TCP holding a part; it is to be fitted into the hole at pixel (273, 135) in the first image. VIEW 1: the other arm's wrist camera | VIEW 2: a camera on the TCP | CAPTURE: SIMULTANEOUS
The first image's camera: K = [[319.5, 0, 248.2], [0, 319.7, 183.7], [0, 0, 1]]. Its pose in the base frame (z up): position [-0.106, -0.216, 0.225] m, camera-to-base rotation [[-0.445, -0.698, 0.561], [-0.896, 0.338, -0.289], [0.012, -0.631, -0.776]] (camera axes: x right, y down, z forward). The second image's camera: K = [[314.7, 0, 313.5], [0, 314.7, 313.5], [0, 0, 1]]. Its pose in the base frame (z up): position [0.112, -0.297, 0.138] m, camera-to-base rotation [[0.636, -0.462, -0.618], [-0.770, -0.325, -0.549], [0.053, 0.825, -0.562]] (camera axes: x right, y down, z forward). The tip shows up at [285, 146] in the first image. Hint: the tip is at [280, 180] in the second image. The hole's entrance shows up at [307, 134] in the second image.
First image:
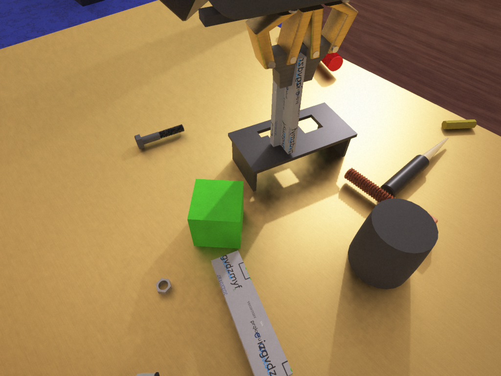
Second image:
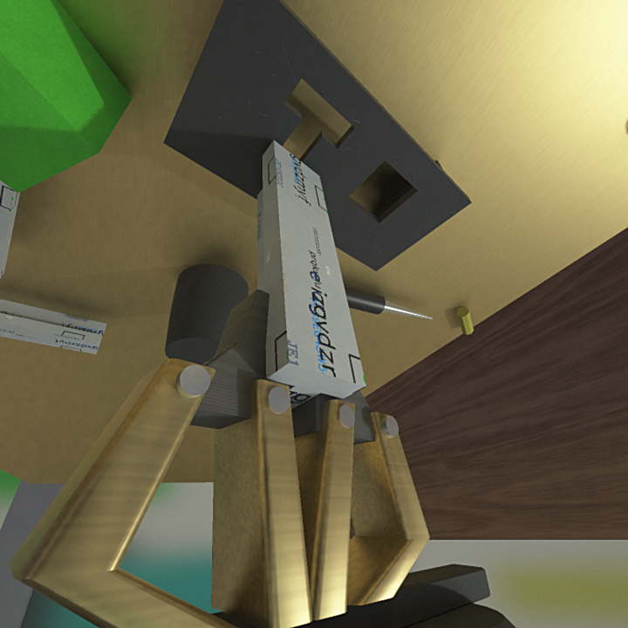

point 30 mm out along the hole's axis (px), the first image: [276, 107]
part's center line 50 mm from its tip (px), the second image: [288, 281]
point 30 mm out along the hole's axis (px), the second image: [312, 189]
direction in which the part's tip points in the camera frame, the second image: [-0.11, -0.79, 0.60]
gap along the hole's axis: 1.8 mm
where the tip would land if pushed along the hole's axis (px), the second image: [280, 177]
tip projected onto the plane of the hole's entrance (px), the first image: [285, 147]

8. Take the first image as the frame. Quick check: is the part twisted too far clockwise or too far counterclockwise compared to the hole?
clockwise

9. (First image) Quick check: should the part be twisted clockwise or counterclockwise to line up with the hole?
counterclockwise

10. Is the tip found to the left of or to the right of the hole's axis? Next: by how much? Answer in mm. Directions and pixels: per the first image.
right, 11.7 mm

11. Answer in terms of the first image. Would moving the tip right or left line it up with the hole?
left

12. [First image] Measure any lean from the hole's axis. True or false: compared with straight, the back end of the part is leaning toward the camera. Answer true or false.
false

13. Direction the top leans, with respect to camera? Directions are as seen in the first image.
Away from the camera.

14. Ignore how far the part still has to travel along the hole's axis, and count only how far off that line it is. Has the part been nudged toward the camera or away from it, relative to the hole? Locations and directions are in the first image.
Toward it

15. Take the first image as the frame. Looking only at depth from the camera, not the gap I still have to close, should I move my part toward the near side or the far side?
Toward the far side.

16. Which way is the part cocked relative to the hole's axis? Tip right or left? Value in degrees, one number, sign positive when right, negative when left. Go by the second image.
-3.1
